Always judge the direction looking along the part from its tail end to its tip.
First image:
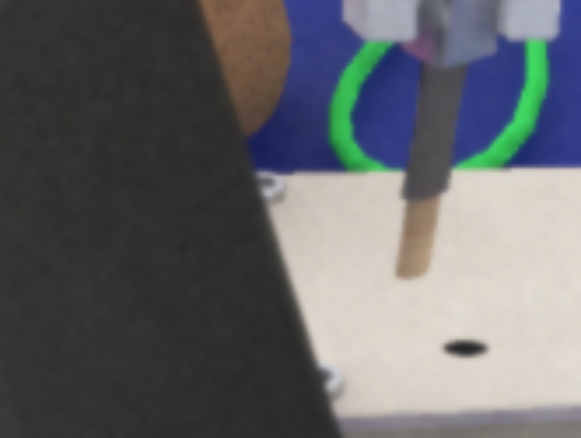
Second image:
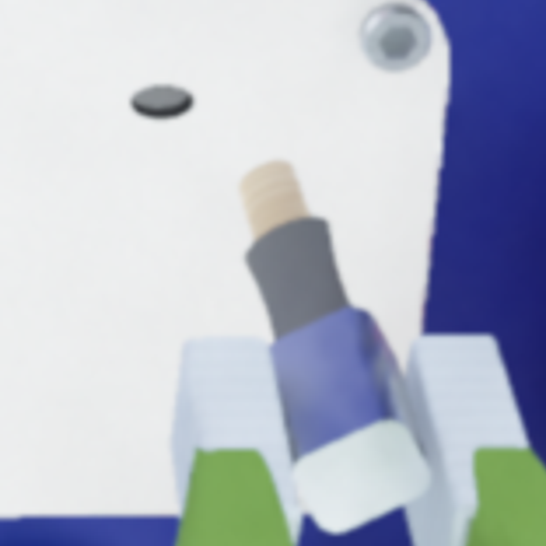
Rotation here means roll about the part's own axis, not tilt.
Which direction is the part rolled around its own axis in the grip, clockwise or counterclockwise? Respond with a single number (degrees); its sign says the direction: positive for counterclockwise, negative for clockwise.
30
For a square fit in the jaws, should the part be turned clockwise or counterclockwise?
Clockwise
